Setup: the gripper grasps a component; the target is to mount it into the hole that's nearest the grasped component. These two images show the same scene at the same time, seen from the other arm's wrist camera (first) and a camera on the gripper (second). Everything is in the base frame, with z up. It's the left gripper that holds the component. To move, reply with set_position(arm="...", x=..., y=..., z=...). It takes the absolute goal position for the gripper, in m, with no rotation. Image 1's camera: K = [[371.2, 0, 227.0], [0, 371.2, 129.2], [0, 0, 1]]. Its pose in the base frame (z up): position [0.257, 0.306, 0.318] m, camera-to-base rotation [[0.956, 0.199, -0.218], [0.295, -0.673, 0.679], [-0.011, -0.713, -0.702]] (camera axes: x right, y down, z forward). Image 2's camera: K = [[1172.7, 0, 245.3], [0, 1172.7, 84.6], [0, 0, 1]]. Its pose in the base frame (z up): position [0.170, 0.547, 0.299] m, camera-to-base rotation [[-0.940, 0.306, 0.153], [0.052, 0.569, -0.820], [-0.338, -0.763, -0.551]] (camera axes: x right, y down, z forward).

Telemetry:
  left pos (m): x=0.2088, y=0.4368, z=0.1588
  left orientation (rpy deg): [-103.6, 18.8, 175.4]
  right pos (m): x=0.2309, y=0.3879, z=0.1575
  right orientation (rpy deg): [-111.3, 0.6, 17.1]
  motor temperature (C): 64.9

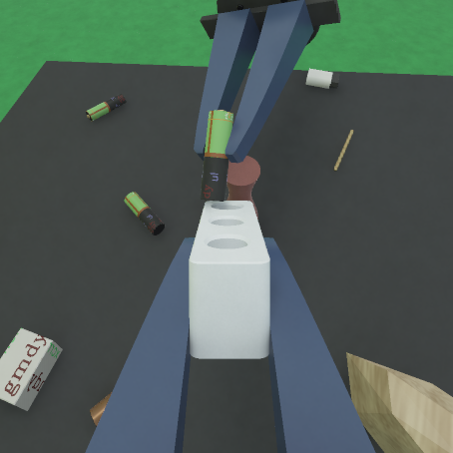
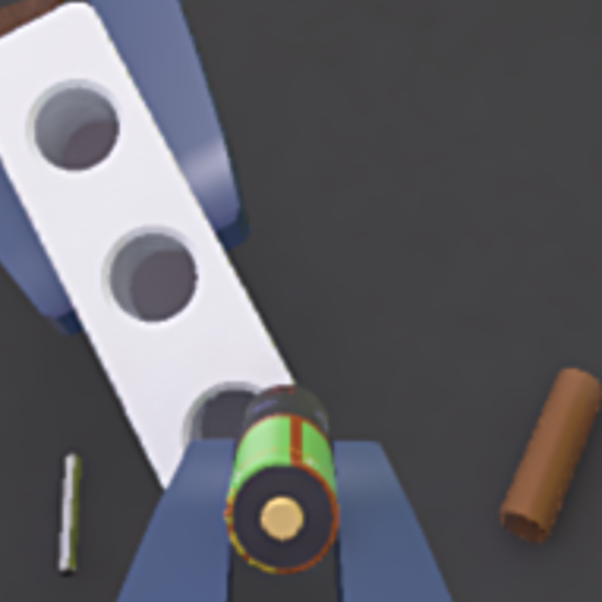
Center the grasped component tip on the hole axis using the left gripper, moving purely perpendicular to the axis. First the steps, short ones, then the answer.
Now at x=0.2088, y=0.4368, z=0.1588
Move by x=0.0086, y=0.0007, z=0.0017
x: 0.2088 + 0.0086 = 0.2174
y: 0.4368 + 0.0007 = 0.4375
z: 0.1588 + 0.0017 = 0.1605
So: set_position(arm="left", x=0.2174, y=0.4375, z=0.1605)
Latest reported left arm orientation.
[-103.6, 18.8, 175.4]
